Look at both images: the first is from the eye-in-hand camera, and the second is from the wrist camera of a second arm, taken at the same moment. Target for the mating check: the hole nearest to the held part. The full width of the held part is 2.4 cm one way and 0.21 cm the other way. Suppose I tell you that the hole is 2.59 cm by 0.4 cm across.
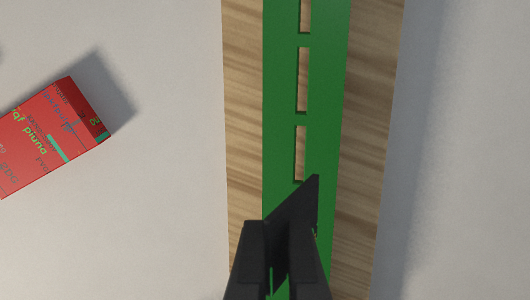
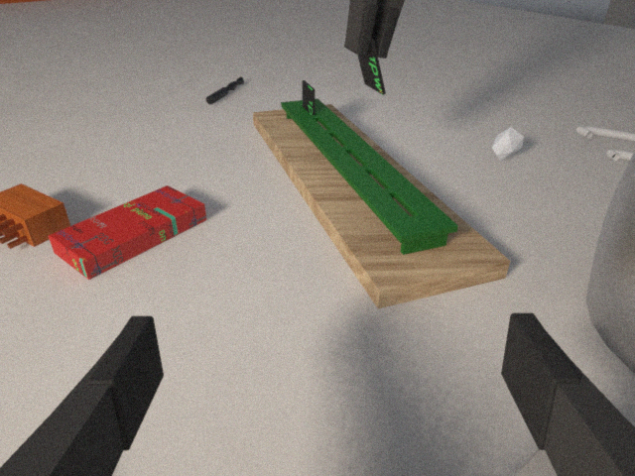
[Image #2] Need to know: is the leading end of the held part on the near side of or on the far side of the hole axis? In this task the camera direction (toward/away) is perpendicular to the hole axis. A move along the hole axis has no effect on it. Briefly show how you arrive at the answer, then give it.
Image #2: leading end at [375, 88], hole at [355, 156]
Image #1: leading end at [315, 207], hole at [299, 155]
Let g be the gap along the axis, d the offset away from image #2's camera, and s the offset to the right in image #2
s ≈ 8.9 mm
In image #2 it looks 40.1 mm out along the axis: 0.91 g + 0.41 d - 0.01 s = 40.1
In image #1 it looks 14.5 mm out along the axis: 0.41 g - 0.89 d + 0.19 s = 14.5
Solving: g = 41.9 mm, d = 4.9 mm
=> far side
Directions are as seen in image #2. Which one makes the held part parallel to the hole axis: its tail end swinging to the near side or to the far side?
far side
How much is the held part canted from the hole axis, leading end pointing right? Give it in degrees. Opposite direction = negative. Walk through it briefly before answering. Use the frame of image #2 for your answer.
Leading end at [375, 88]
20 mm back along its center line: [367, 56]
If it were straight, that would be at [377, 53]
The difference has a component of 10.1 px left
At about 1.77 px/mm, that's 10.1 / 1.77 = 5.7 mm
Its tail end leans asin(5.7 / 20) = 17° that way, so its leading end points right
=> 17
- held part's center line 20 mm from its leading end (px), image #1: [287, 237]
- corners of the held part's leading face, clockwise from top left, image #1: [313, 173], [319, 174], [317, 240], [311, 238]
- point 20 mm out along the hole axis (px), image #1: [292, 177]
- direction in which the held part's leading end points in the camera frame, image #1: [0.49, -0.33, 0.81]
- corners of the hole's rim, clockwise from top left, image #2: [345, 149], [350, 148], [367, 164], [361, 165]
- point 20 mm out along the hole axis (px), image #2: [357, 126]
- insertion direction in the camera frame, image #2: [-0.01, 0.83, 0.56]
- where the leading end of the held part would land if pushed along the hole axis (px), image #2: [370, 154]
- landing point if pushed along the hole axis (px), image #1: [324, 156]
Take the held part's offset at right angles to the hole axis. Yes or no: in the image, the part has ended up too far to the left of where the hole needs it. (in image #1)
No
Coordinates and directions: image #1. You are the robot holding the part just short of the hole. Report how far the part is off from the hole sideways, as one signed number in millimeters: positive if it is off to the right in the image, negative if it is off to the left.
+9.9 mm
